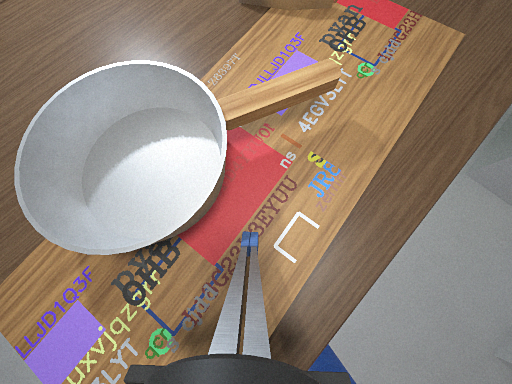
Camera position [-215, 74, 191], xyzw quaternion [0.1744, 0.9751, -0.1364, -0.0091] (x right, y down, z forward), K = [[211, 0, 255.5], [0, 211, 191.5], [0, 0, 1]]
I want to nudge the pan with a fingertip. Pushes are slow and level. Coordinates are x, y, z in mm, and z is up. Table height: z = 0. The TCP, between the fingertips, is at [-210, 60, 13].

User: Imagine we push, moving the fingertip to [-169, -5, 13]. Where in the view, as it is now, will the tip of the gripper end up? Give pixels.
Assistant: [183, 183]

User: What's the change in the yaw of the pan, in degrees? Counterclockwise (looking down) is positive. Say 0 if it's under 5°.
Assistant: 0

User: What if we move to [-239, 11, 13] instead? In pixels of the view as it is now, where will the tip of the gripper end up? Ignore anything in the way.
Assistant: [262, 172]

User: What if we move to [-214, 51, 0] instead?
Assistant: [251, 226]

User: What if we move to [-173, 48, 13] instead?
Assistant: [203, 237]

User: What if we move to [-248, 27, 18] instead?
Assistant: [279, 183]
